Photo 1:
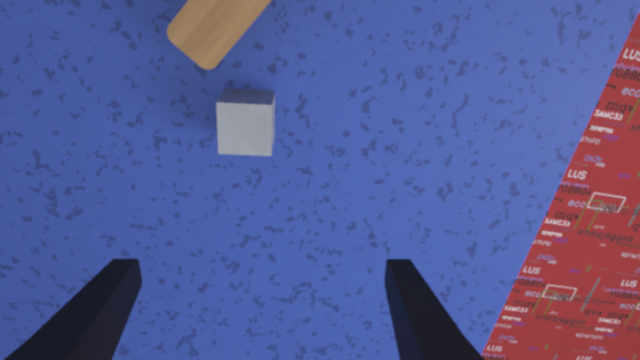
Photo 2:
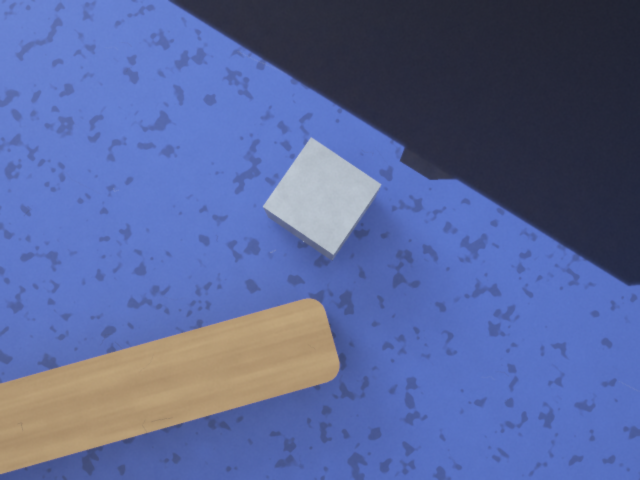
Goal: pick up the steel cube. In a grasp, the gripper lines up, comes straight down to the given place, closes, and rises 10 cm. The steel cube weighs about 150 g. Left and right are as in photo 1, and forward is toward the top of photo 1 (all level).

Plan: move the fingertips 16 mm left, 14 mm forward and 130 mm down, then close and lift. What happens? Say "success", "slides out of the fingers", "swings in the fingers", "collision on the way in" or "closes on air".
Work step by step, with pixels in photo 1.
Open fingertips: [183, 96] and [315, 98]
Their height above the table: 5 mm
Way in: clear.
The fingers overlap it by 22 mm from their tips.
Width at the pads: 26 mm
Once gripped, the pads press on it head-on.
Weight: about 150 g
Center of mass: [247, 121], 12 mm horizontally from the middle of where it's gripped
The pads can hold that.
Answer: success

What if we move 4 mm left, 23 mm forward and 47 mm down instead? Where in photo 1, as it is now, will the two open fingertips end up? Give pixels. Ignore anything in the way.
[161, 133] and [357, 136]

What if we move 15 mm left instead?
[86, 271] and [333, 271]
